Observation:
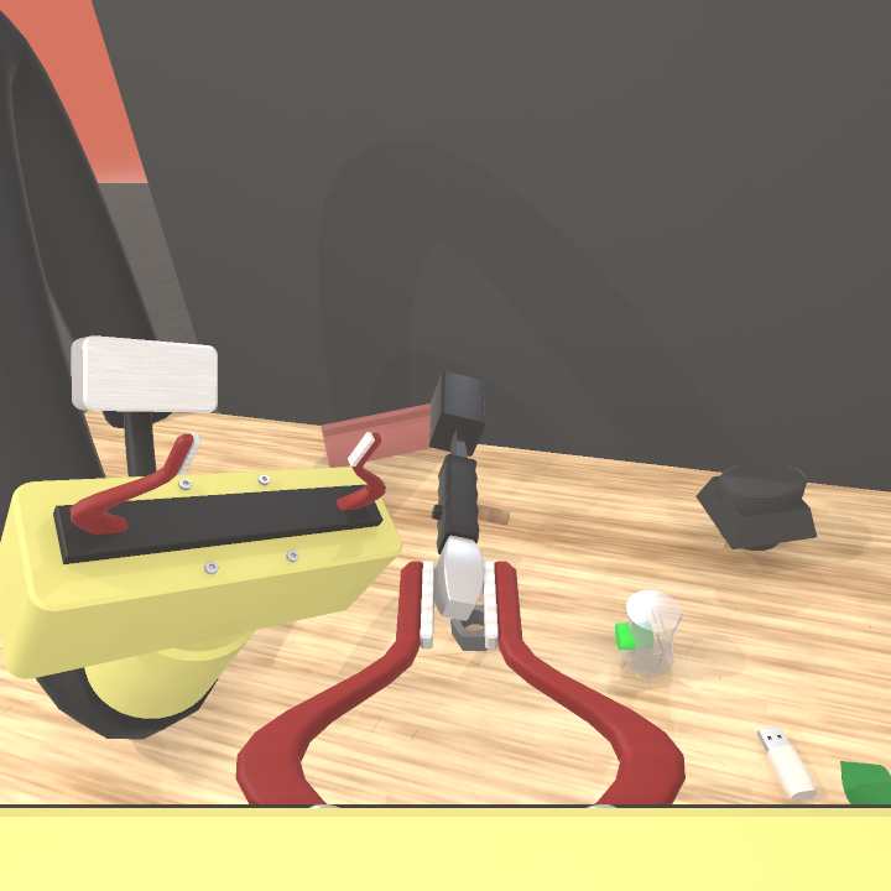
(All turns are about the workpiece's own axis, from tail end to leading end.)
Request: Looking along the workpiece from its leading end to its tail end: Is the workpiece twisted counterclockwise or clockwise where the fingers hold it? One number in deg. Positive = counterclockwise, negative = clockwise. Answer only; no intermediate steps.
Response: 17.0
